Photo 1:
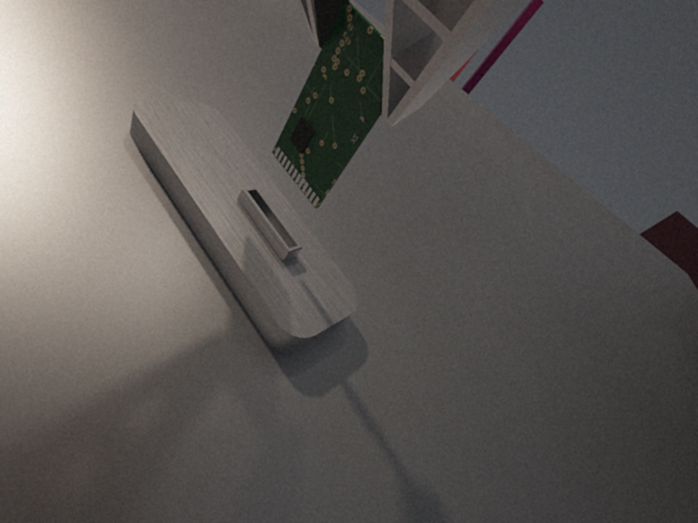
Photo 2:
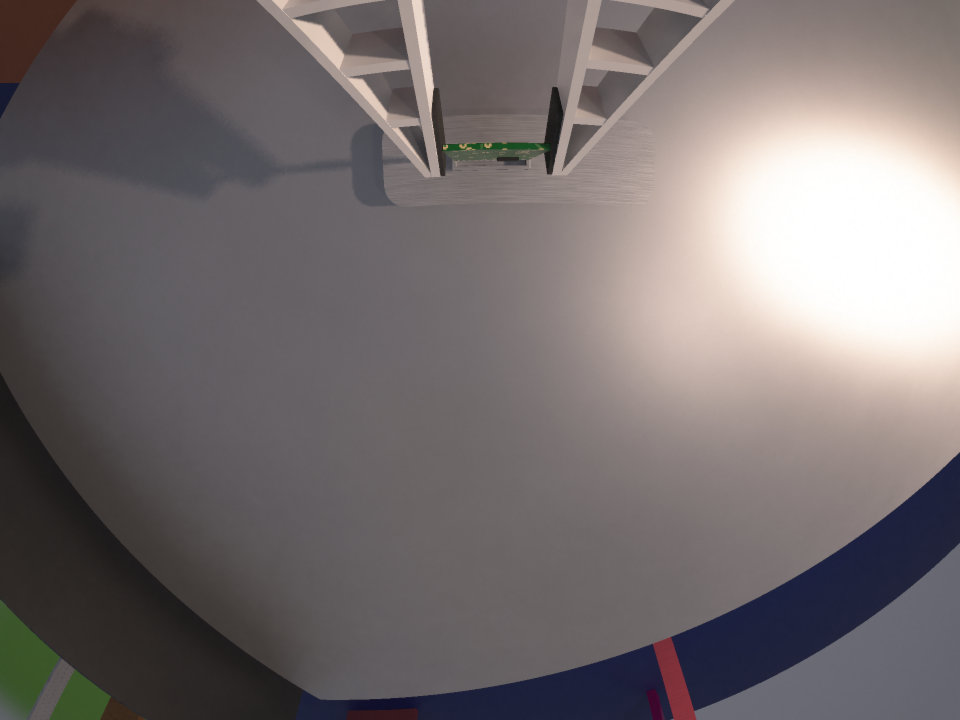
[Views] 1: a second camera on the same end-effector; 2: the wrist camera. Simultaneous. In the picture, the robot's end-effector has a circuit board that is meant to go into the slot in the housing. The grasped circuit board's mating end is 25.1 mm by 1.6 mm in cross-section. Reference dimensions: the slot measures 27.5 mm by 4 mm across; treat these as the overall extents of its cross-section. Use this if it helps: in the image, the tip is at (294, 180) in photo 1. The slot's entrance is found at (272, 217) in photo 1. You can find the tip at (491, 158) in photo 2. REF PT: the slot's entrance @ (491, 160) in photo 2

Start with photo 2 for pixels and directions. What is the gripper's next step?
It's lined up and straight, so guide it straight in.
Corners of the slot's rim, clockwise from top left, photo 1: (247, 190), (256, 189), (297, 245), (289, 248)
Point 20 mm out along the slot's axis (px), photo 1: (294, 177)
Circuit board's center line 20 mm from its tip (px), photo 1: (322, 130)
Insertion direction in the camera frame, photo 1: [-0.50, 0.58, 0.64]
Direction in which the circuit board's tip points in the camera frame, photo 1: [-0.50, 0.58, 0.64]
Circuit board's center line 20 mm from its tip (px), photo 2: (493, 154)
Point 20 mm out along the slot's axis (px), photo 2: (492, 157)
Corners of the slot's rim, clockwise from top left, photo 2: (455, 156), (526, 155), (526, 165), (455, 166)
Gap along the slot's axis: 19.2 mm
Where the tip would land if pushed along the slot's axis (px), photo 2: (490, 160)
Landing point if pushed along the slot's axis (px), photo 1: (272, 218)
